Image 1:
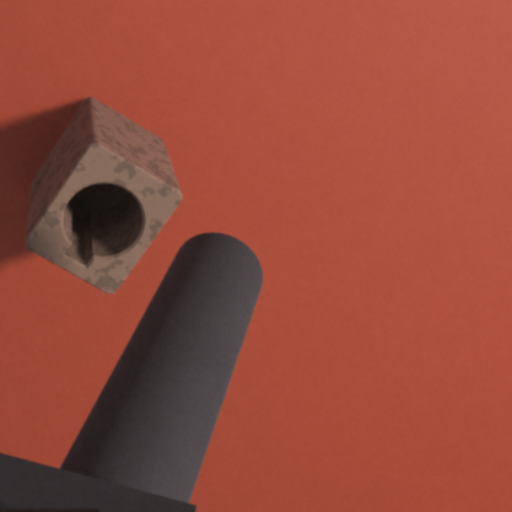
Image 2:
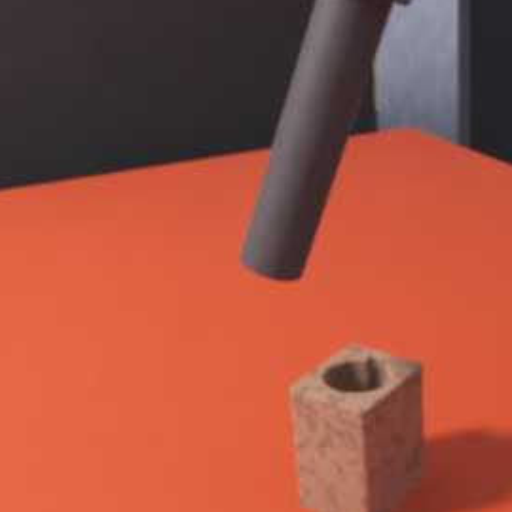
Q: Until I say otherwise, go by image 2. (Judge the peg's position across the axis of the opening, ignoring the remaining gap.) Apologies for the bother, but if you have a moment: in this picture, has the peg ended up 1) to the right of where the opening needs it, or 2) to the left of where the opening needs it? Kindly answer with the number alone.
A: 2
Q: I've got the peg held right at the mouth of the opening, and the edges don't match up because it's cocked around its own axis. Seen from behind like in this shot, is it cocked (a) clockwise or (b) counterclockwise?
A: b
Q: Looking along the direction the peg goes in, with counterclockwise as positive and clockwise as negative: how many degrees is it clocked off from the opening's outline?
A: 32°
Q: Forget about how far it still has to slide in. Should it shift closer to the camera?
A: No
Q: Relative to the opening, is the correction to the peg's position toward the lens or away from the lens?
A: Away from the lens
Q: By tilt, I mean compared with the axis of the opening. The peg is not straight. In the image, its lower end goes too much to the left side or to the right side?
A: left
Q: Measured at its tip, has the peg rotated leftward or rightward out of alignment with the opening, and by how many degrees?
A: Leftward, 21°
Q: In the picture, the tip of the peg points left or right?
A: left
